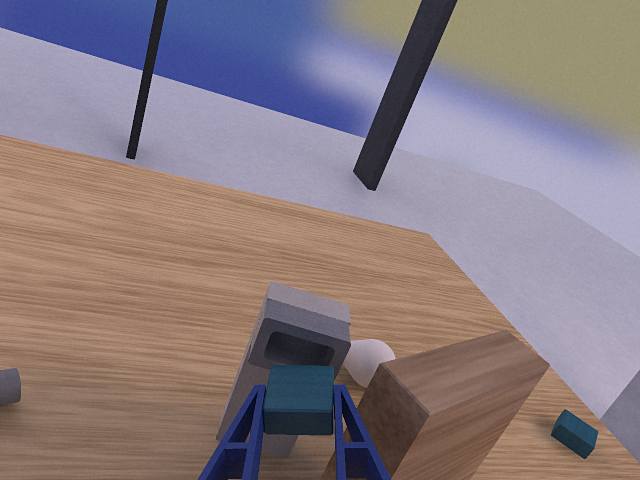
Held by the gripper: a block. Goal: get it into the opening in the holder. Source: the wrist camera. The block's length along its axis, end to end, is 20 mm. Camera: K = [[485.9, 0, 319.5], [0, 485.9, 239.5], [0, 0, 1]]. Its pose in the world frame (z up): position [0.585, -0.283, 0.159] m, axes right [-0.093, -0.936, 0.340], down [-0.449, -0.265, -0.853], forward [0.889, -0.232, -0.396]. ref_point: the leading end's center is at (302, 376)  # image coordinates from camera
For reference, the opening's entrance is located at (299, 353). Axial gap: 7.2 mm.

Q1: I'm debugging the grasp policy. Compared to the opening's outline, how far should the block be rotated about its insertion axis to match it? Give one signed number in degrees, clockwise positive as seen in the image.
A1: 20°
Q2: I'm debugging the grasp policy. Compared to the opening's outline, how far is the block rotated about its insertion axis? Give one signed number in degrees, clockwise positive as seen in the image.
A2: -20°
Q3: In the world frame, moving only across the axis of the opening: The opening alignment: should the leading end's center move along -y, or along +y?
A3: +y
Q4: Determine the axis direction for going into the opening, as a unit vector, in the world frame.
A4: [1.00, -0.10, 0.00]
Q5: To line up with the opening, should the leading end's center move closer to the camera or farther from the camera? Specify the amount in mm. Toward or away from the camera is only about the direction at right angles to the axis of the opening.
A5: 4 mm closer
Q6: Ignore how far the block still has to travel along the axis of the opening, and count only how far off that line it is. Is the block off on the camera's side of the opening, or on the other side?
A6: the other side
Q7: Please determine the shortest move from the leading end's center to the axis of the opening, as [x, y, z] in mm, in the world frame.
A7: [0.2, 2.5, 2.9]
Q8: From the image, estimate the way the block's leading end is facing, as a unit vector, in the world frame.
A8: [0.99, -0.13, 0.01]
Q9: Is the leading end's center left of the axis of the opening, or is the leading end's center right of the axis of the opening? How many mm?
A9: 2 mm right
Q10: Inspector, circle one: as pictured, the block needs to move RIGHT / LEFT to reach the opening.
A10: Left
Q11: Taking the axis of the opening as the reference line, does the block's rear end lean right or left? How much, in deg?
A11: 2° left
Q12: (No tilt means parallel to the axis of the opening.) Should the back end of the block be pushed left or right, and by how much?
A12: Right, 2°
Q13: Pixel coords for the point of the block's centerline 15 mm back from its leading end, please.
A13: (299, 410)
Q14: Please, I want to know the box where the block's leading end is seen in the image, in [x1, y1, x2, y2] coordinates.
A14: [272, 365, 332, 387]
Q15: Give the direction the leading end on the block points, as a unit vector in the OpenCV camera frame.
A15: [0.03, -0.41, 0.91]
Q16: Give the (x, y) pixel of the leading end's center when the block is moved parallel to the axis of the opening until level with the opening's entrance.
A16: (303, 361)
